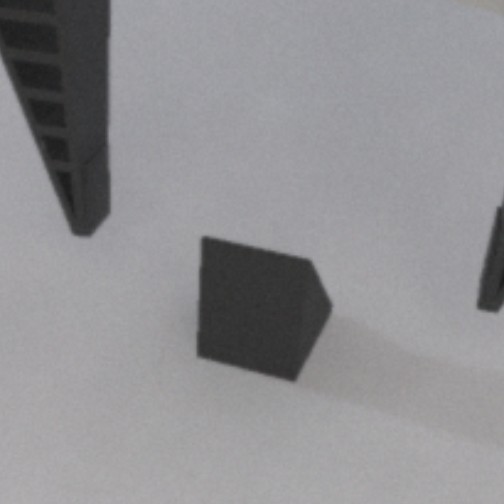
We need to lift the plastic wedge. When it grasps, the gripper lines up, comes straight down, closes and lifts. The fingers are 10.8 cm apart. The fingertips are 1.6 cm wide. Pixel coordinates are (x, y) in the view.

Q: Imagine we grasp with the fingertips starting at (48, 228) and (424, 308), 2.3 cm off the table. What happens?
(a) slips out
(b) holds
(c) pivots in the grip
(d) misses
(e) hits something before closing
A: b
